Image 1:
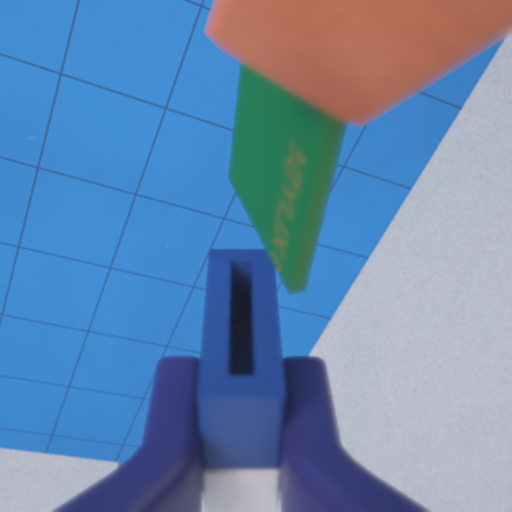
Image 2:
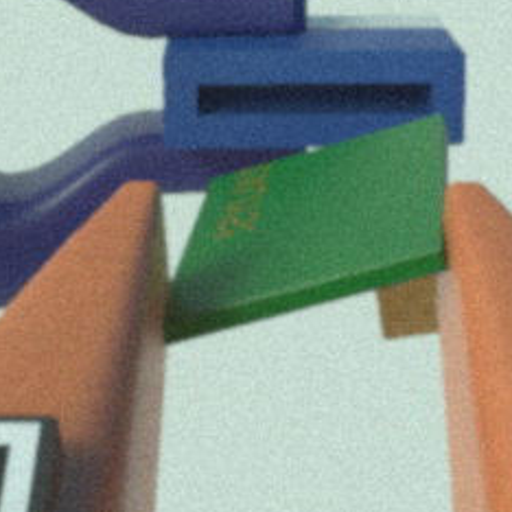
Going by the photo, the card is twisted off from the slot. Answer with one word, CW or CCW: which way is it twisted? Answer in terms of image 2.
CCW
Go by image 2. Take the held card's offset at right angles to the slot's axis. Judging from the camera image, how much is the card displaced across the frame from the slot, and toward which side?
1 mm toward the right
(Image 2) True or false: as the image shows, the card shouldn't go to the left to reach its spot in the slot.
False
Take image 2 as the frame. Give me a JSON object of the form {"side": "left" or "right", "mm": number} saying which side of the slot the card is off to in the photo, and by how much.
{"side": "right", "mm": 1}
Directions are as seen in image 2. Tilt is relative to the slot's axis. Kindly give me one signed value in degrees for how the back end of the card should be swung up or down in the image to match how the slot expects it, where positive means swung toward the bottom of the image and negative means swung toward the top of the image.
-6.0°
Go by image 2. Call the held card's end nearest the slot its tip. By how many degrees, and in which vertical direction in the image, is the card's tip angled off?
6.0° up
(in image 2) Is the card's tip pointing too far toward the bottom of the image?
No
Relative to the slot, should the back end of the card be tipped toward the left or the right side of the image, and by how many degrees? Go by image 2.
Toward the right side, 7.7 degrees
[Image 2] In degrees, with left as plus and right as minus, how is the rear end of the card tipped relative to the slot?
+7.7°
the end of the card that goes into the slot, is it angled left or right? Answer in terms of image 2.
right
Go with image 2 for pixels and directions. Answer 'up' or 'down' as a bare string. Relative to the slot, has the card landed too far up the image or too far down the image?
down
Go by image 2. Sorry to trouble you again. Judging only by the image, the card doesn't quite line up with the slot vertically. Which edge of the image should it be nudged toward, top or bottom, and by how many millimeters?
Top, 3 mm
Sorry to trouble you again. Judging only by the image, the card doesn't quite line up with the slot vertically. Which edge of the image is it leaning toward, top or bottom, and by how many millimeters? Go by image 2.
Bottom, 3 mm
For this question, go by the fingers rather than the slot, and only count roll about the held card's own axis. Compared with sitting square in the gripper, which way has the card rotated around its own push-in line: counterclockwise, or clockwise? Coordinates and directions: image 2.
It has rotated counterclockwise, by 18.6 degrees.
